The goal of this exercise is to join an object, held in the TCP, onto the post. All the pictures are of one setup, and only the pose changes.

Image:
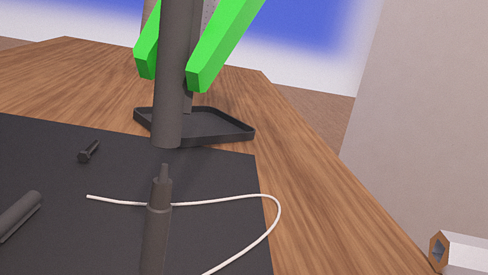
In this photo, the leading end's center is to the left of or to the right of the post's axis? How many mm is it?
1 mm left

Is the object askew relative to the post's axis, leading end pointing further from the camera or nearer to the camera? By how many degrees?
2 deg nearer

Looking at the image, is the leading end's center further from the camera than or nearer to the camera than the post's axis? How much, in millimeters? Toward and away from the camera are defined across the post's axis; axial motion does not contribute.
4 mm further

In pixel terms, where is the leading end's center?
x=165, y=144

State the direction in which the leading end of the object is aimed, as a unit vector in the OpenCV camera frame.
[-0.15, 0.94, 0.29]

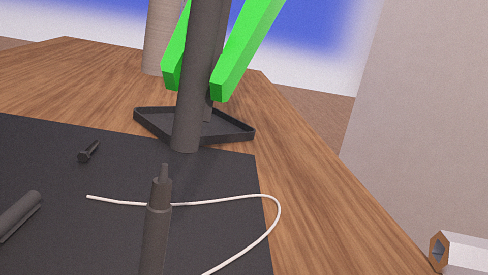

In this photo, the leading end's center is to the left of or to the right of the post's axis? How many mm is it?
5 mm right

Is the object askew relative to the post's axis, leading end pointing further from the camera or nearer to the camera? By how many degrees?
1 deg further

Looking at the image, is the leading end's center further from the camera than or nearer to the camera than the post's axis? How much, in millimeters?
11 mm further

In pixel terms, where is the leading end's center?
x=183, y=148

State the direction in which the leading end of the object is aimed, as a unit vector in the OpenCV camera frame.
[-0.20, 0.92, 0.33]

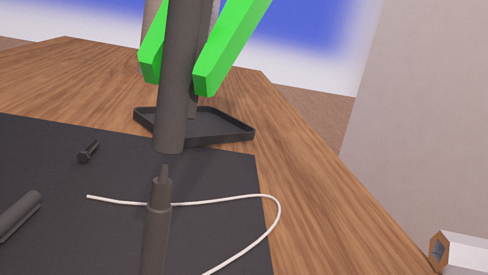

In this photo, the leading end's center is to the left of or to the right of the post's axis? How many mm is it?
0 mm

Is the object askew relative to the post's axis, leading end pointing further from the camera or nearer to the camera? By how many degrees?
0 deg

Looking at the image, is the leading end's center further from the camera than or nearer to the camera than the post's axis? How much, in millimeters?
0 mm

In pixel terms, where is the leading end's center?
x=167, y=148

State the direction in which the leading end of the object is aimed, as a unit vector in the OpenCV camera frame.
[-0.19, 0.93, 0.32]

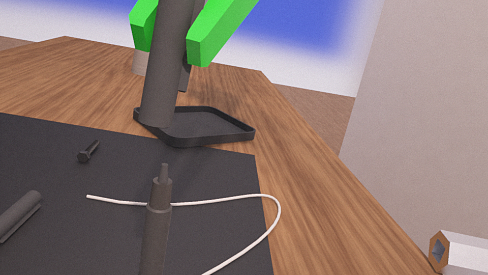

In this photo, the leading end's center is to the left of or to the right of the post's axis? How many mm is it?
4 mm left

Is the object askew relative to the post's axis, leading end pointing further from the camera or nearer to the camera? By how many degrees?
2 deg nearer

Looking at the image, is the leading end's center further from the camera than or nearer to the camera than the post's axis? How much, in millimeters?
4 mm nearer

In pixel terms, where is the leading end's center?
x=154, y=123

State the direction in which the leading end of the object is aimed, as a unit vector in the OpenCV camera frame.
[-0.24, 0.93, 0.27]

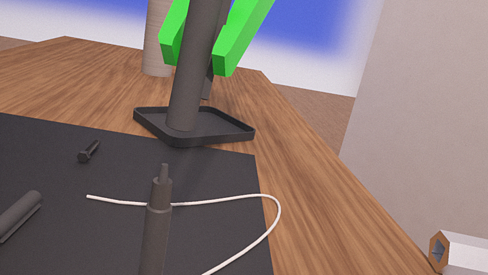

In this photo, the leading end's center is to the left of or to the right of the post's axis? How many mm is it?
3 mm right

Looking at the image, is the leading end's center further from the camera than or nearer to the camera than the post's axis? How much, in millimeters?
8 mm further

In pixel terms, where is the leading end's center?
x=179, y=126

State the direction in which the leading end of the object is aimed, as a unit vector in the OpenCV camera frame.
[-0.25, 0.92, 0.31]
